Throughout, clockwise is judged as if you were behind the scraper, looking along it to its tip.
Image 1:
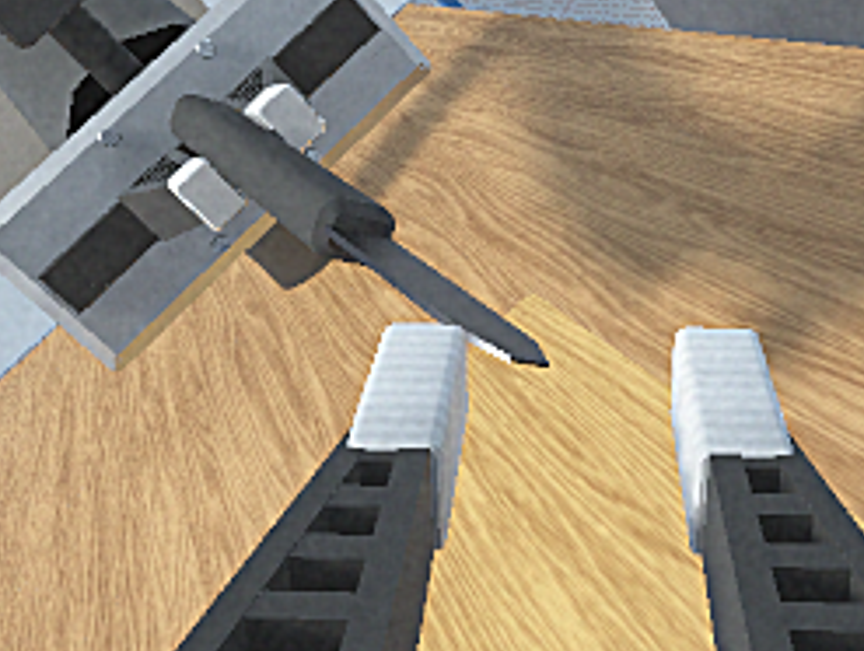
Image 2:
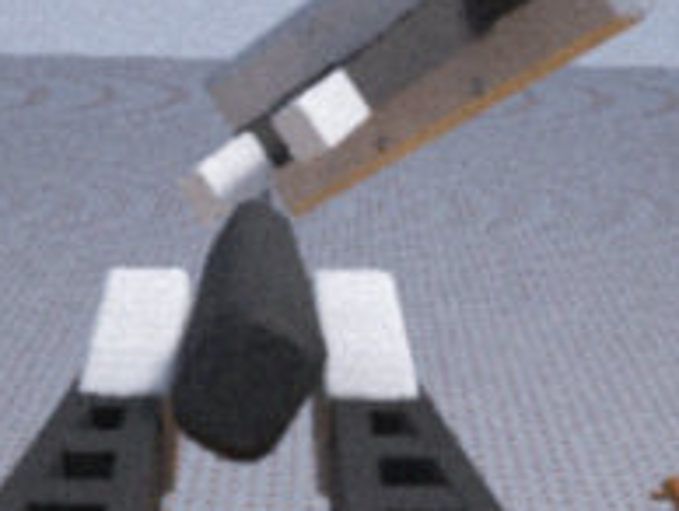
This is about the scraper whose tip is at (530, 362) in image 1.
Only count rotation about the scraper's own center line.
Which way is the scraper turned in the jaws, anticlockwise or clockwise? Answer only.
Clockwise

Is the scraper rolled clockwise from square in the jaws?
Yes

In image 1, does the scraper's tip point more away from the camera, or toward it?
Toward
